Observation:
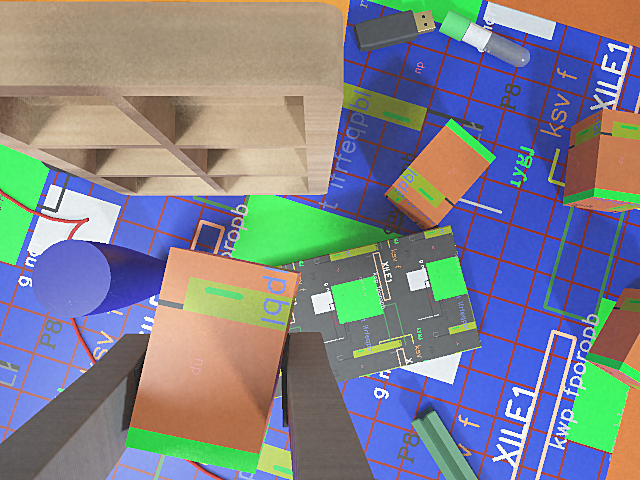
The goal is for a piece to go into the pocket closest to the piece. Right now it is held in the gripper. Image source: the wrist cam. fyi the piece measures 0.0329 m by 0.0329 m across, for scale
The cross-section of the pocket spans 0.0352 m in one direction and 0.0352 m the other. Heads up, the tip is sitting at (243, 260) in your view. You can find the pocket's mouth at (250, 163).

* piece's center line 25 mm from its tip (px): (224, 346)
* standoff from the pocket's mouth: 30.8 mm
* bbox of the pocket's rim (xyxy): [178, 148, 307, 174]
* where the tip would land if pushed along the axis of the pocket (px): (244, 155)

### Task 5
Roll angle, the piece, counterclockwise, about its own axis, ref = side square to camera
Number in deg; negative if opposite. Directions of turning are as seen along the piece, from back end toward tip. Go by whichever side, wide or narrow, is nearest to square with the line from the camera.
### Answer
8
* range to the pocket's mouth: 15.2 cm
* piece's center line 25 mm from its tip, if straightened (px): (243, 348)

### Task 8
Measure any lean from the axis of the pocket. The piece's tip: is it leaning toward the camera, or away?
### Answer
toward

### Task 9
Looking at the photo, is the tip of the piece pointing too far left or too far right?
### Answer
It's pointing too far right.

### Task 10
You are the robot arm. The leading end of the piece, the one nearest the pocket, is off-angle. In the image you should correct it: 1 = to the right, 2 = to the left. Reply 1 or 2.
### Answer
2
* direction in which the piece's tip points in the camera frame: [0.21, -0.98, 0.06]

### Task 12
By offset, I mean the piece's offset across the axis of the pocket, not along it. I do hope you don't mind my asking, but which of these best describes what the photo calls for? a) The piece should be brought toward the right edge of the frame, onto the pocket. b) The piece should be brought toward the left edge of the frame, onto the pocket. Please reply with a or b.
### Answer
a

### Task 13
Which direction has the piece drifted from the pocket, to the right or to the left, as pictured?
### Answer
It has drifted to the left.

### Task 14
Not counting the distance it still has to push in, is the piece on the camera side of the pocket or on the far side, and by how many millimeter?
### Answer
On the camera side, 9.6 mm.

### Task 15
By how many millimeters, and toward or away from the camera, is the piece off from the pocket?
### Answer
9.6 mm toward the camera.
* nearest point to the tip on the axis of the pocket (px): (250, 261)
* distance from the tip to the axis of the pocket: 9.8 mm
